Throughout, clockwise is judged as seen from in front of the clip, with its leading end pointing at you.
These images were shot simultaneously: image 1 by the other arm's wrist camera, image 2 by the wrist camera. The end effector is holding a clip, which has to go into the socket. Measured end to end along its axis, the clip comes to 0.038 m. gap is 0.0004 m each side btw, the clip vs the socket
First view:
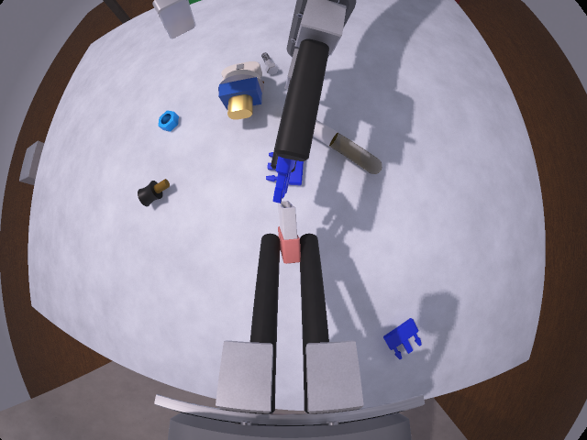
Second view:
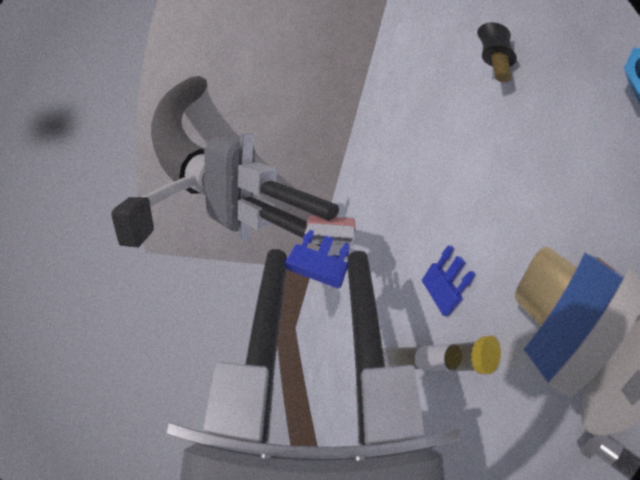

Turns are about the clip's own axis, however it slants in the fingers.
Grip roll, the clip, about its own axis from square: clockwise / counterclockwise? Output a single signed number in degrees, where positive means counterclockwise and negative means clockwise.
11

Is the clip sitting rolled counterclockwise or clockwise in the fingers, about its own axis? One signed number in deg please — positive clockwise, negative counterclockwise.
-11
